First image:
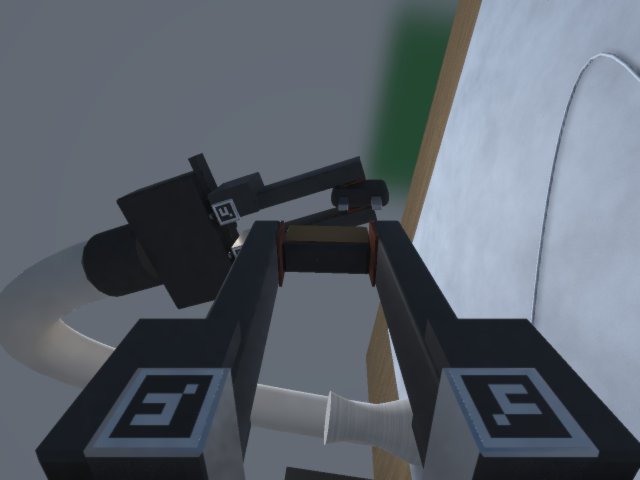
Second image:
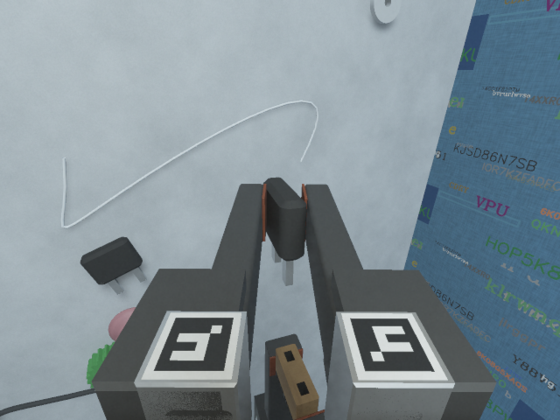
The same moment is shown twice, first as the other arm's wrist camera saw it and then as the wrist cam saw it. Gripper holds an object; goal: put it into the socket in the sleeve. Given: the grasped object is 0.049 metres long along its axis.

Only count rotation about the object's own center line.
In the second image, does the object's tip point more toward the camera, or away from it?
Away
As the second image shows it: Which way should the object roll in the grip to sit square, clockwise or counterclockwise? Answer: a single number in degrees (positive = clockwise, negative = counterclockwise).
16
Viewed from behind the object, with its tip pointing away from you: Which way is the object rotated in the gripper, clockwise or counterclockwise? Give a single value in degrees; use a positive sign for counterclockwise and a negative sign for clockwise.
16
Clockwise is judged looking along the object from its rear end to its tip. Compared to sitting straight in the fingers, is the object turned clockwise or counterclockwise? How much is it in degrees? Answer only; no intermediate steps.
Counterclockwise, 16°
